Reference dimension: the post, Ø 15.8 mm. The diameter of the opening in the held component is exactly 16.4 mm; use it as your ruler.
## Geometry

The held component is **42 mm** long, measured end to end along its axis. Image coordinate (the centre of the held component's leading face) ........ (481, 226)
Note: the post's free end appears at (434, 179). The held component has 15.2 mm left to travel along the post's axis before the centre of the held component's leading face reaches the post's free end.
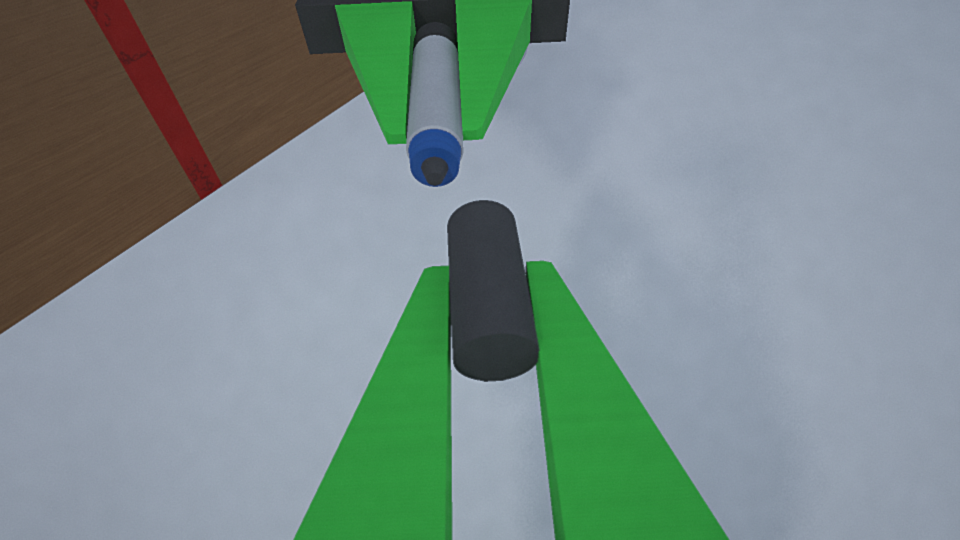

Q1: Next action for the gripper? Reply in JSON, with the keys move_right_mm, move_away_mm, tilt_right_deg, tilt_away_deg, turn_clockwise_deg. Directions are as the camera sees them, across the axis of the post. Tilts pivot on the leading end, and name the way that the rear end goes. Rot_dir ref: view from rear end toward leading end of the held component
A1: {"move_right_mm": -12.5, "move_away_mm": -4.2, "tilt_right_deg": -1, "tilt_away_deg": 2, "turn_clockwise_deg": 0}
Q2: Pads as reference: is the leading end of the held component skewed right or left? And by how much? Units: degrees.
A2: Left, 2 degrees
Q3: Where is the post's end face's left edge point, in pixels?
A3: (426, 179)
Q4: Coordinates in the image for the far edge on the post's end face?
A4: (435, 185)
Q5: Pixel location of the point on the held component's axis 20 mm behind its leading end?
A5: (487, 281)
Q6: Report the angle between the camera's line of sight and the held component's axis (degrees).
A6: 43 degrees
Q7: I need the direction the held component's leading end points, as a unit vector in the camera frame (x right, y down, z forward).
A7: [-0.08, -0.74, 0.67]
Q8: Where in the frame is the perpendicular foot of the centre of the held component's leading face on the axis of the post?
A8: (434, 216)
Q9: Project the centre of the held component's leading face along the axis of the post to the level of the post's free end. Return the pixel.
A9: (478, 189)
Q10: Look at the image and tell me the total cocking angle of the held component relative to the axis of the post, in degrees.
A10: 3 degrees
